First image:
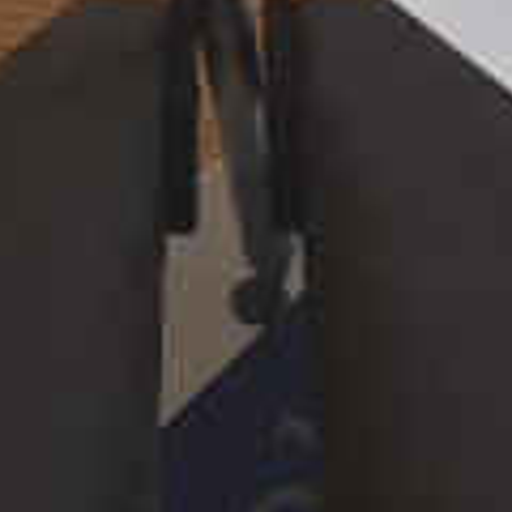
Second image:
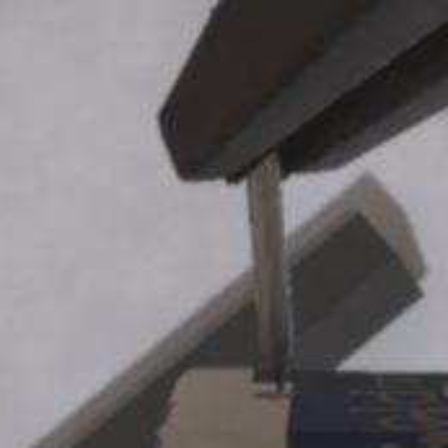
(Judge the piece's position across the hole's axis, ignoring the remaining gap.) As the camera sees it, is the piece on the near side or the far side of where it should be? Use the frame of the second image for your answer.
the far side
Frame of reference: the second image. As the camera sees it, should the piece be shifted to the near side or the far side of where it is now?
the near side
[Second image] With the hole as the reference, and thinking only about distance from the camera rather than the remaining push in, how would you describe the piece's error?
Further from the camera than the target
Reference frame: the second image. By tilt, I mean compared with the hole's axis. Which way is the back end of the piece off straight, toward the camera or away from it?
Toward the camera, by 4°.
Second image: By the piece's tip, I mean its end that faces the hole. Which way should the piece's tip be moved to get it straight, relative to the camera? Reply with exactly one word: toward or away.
toward
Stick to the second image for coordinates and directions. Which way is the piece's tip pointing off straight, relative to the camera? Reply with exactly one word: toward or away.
away
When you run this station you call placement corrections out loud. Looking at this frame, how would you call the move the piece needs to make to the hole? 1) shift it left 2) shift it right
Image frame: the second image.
1
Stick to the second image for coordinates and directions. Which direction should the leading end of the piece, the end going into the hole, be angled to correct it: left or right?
left
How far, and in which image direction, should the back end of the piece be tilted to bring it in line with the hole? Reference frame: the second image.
5° to the right
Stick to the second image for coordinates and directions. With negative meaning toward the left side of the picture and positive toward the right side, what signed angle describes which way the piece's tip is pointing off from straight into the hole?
+5°
